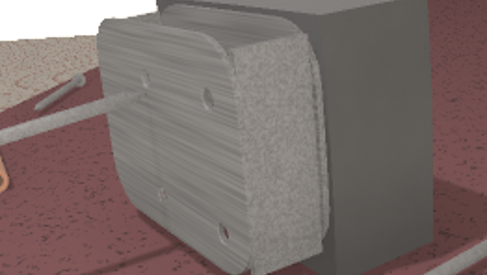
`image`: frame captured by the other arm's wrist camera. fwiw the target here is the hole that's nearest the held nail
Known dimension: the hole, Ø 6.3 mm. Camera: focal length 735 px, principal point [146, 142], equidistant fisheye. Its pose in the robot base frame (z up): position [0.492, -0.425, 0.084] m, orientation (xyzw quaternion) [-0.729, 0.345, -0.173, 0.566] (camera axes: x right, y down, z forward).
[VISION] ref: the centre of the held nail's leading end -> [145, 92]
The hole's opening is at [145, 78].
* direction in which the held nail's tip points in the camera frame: [0.89, -0.29, 0.35]
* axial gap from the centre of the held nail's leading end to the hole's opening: 0.02 cm
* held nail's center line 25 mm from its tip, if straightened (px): [80, 109]
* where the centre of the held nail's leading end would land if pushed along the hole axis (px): [146, 92]

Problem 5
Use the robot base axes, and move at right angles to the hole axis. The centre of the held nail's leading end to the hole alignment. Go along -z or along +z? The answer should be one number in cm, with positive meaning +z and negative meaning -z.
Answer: 0.55

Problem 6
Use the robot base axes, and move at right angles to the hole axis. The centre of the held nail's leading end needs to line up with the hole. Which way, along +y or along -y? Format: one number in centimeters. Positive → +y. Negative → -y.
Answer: -0.08

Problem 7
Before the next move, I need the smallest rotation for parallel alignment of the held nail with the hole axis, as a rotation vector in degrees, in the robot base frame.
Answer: [1, 3, 0]

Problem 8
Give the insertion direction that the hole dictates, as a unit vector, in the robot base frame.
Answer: [0.94, -0.34, 0.00]
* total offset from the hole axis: 0.56 cm
